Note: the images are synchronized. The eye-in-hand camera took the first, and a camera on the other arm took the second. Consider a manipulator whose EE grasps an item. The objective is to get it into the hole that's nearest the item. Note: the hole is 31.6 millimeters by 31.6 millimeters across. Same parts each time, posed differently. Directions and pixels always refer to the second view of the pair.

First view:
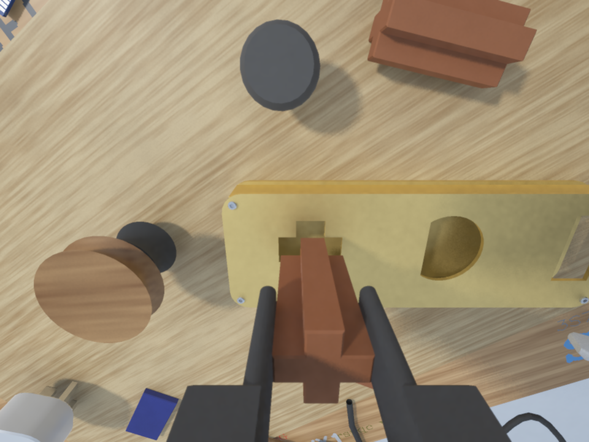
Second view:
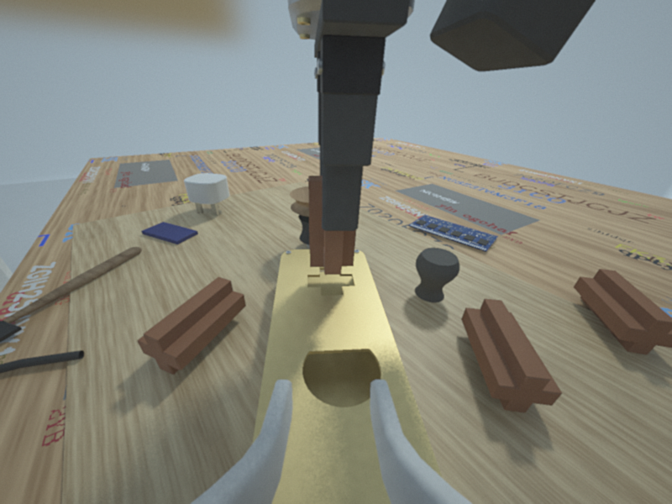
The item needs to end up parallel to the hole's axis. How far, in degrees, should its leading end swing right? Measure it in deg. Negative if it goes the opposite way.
0
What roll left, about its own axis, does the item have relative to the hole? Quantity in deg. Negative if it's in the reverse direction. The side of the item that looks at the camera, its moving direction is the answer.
0
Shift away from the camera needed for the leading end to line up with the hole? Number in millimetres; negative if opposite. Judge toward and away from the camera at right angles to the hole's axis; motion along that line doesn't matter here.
0.0
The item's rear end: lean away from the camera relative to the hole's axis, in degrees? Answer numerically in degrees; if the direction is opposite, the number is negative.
0
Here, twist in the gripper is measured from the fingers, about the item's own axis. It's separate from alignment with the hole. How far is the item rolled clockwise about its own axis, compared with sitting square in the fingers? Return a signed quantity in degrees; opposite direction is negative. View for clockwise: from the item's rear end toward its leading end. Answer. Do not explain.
0
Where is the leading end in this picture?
(331, 262)
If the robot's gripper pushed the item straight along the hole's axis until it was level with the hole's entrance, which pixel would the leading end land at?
(330, 280)

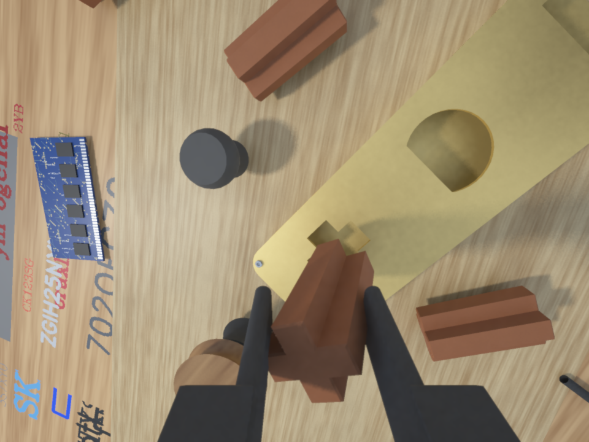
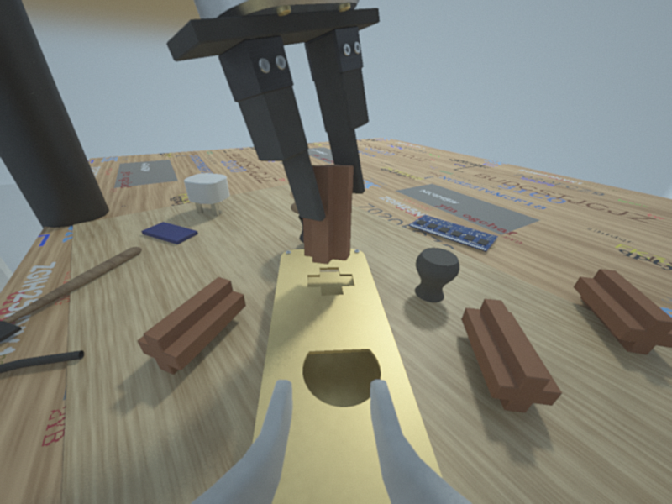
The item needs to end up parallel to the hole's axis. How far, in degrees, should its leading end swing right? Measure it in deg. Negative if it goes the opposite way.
-1
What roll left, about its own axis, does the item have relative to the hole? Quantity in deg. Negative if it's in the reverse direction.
22
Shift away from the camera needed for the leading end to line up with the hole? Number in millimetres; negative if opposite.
0.3
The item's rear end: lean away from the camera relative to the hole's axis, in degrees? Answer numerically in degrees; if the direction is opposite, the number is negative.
11
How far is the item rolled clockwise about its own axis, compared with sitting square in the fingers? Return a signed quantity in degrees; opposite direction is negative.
-26
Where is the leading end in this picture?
(327, 256)
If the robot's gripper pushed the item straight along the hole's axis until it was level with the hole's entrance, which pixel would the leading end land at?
(326, 280)

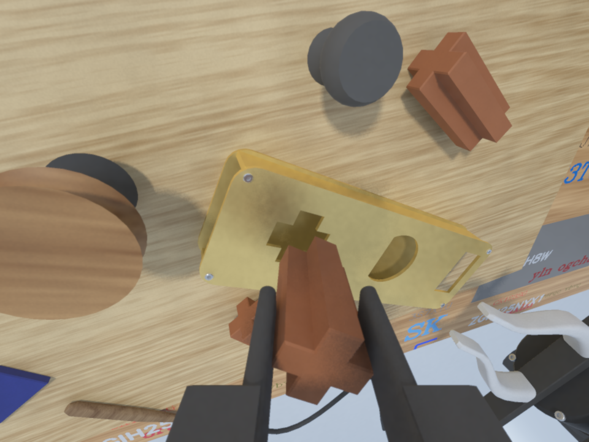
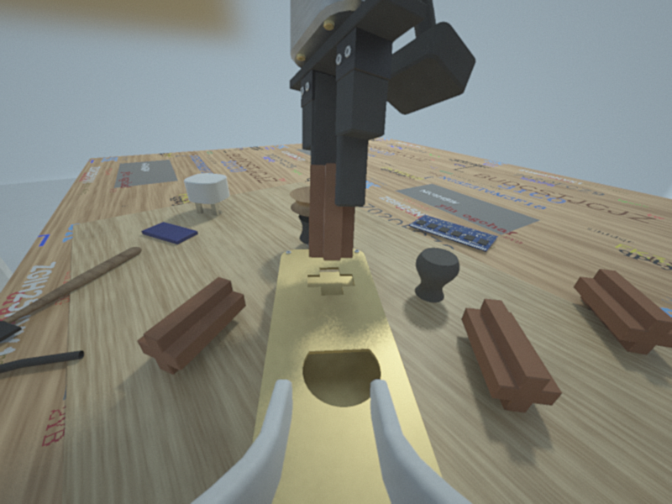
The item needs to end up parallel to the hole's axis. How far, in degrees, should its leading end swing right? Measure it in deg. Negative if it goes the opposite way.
0
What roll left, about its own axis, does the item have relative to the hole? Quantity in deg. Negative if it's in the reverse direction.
0
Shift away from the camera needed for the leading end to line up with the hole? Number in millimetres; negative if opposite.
0.1
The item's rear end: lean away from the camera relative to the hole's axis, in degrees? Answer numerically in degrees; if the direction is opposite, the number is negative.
21
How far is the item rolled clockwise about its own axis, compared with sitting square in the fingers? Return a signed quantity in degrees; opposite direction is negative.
25
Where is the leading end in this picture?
(330, 256)
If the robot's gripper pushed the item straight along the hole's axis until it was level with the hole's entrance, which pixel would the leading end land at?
(329, 280)

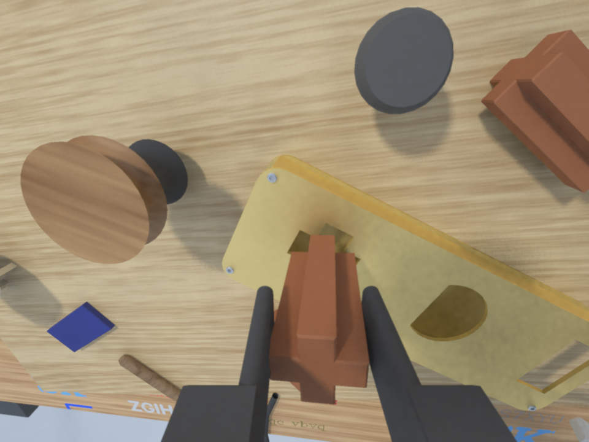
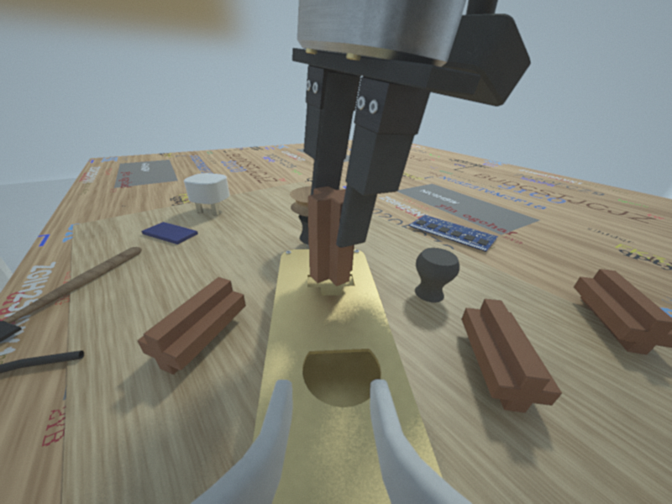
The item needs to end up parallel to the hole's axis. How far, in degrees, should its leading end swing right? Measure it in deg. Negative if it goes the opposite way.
0
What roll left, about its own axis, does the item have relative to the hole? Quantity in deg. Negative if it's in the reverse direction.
-28
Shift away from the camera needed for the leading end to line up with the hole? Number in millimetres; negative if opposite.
-0.4
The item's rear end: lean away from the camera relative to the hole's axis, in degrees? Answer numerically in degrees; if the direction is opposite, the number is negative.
0
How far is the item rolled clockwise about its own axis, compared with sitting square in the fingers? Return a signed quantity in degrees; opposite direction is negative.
-3
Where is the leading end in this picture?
(331, 273)
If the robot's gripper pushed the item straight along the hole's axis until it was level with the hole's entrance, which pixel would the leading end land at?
(331, 279)

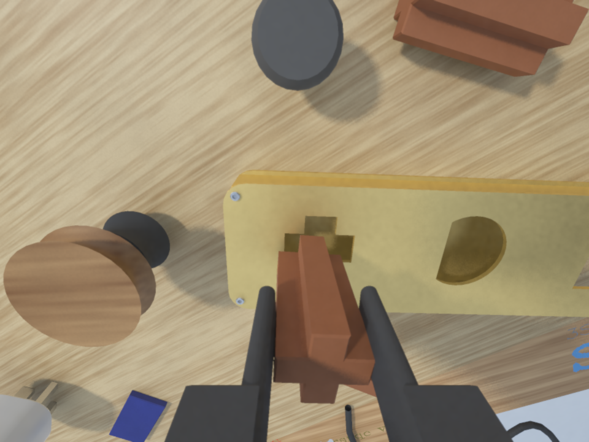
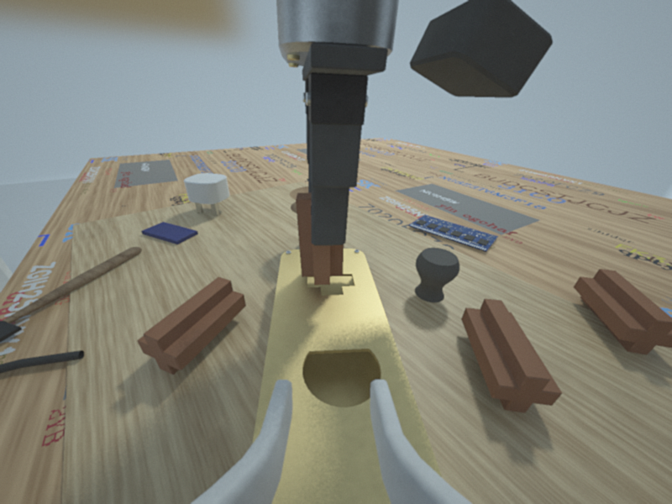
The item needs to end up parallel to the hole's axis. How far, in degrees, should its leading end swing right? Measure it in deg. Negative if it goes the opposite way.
-2
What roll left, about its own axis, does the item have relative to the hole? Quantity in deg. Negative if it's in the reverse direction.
3
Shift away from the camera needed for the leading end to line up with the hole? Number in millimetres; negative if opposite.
-4.2
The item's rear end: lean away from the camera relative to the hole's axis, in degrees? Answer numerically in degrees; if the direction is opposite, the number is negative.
-2
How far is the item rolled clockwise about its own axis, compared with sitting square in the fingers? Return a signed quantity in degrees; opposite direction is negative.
5
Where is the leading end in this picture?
(322, 272)
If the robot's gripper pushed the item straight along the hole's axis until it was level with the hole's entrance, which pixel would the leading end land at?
(322, 276)

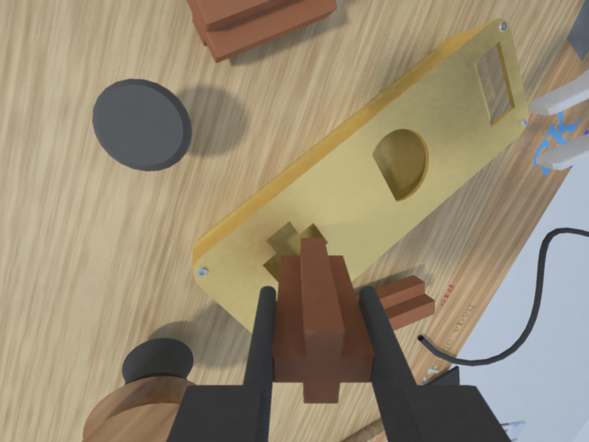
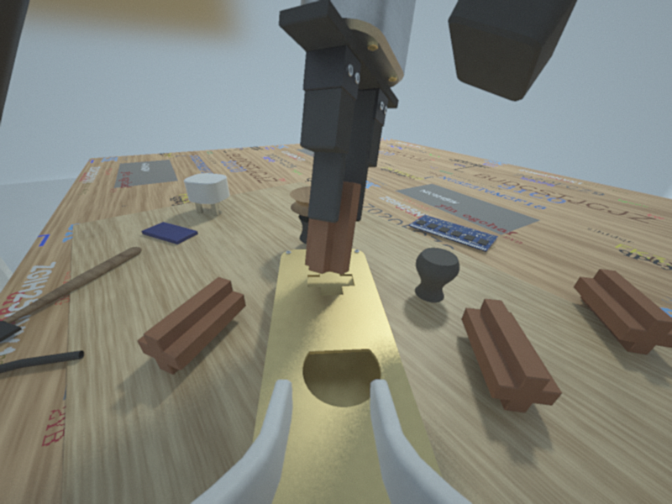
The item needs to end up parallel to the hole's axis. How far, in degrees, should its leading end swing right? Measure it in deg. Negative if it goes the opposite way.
5
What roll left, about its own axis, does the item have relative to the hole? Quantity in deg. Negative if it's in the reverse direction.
35
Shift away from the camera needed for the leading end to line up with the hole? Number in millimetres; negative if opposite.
2.2
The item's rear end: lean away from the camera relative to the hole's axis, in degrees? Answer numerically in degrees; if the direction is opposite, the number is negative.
19
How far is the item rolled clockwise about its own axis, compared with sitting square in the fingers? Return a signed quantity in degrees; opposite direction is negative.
0
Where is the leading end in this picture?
(326, 268)
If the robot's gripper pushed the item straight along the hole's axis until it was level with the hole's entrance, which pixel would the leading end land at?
(326, 282)
